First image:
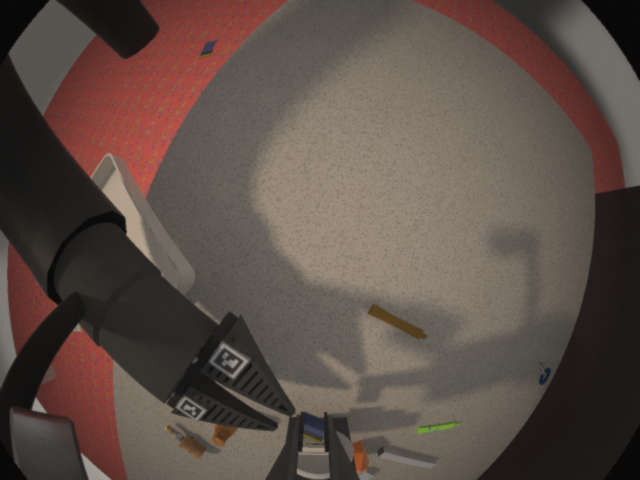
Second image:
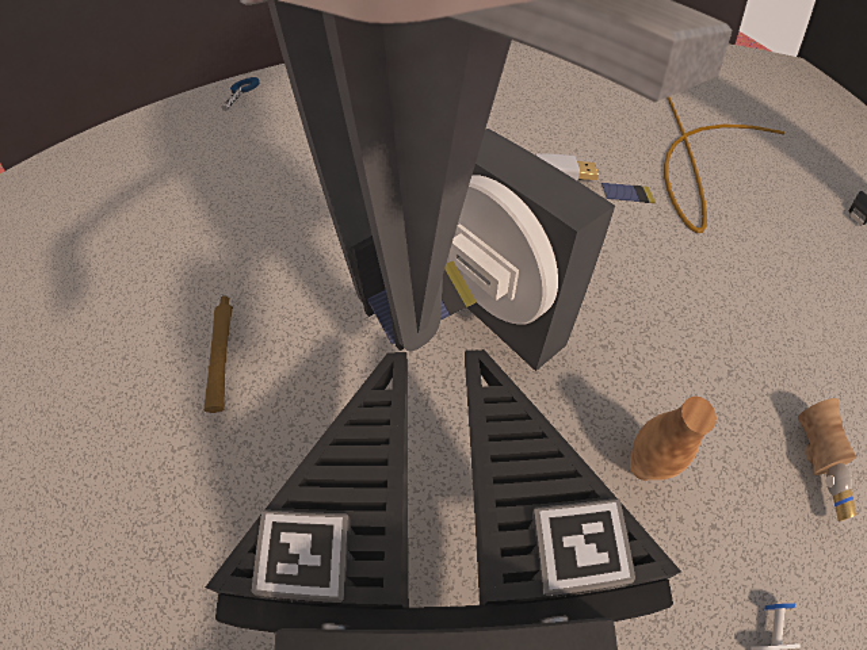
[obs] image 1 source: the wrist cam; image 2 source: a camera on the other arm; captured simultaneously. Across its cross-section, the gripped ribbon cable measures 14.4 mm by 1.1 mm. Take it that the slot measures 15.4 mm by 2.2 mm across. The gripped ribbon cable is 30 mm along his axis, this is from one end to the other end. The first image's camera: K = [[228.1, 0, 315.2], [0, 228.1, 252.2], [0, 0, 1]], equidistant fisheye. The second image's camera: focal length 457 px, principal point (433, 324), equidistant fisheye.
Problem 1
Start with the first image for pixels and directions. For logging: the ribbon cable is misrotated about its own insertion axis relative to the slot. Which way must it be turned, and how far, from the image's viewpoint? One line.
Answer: counterclockwise 27.6 degrees

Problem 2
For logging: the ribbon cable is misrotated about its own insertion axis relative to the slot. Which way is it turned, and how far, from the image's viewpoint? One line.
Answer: clockwise 27.6 degrees

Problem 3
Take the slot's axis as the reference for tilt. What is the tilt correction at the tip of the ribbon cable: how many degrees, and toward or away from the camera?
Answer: 9.2° toward the camera

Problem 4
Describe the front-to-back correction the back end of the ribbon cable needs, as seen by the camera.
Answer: Leaning away from the camera

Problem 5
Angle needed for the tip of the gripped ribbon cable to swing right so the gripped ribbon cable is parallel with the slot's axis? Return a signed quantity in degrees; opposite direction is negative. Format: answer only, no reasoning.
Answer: 2.3

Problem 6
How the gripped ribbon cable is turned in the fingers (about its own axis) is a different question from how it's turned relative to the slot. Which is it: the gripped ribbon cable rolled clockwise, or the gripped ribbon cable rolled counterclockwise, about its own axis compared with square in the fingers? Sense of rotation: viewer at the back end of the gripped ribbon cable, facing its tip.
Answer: clockwise

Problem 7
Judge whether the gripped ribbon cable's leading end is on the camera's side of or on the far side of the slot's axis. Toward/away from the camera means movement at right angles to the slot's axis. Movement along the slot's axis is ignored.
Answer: camera's side

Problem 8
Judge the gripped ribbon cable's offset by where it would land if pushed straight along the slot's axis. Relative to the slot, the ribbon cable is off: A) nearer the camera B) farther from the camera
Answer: A

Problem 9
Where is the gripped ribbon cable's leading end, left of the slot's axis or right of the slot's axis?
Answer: left

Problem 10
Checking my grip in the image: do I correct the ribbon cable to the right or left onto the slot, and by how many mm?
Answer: Right, 3.2 mm
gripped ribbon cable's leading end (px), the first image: (312, 440)
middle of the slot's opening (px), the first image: (316, 443)
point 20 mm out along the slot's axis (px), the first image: (317, 425)
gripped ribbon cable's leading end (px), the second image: (464, 281)
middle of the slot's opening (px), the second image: (472, 269)
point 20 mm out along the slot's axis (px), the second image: (421, 302)
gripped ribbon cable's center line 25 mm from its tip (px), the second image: (394, 314)
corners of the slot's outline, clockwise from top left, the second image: (456, 254), (489, 282), (489, 286), (456, 258)
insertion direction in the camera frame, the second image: [0.78, -0.52, 0.35]
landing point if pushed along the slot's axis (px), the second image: (479, 271)
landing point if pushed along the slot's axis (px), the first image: (312, 445)

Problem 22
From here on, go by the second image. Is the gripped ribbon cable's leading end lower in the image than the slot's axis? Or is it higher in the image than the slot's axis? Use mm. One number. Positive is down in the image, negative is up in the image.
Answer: 1.7
